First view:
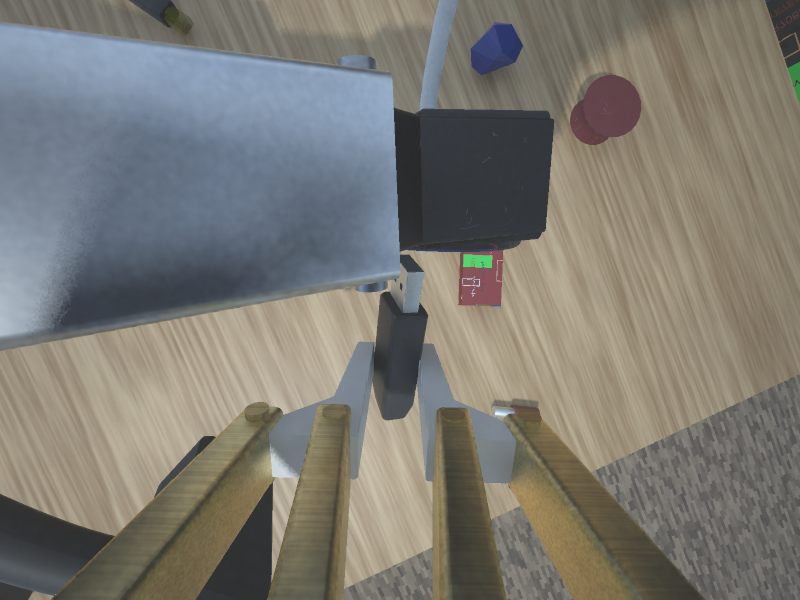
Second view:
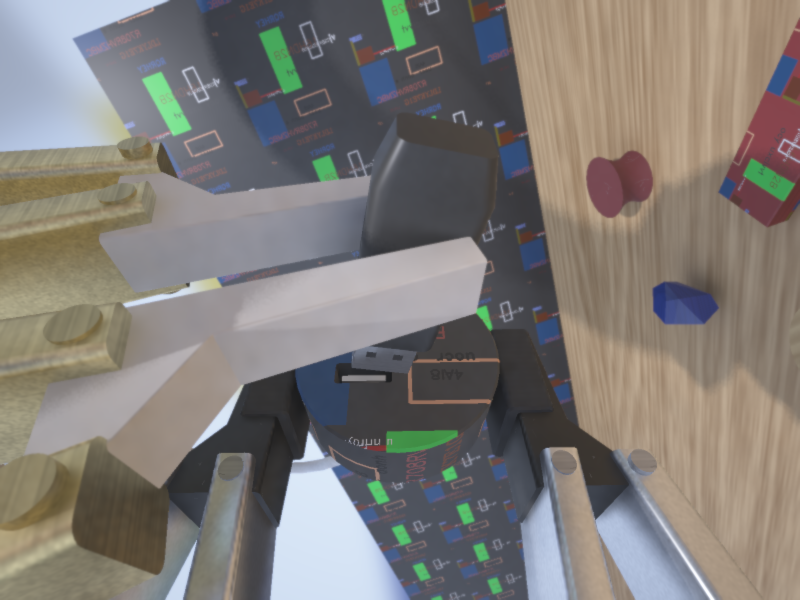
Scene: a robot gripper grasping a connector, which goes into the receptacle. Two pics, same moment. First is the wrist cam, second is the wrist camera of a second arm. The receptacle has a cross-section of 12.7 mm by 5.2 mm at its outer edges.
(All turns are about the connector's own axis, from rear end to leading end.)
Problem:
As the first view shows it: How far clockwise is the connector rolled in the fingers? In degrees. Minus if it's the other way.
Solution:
-17
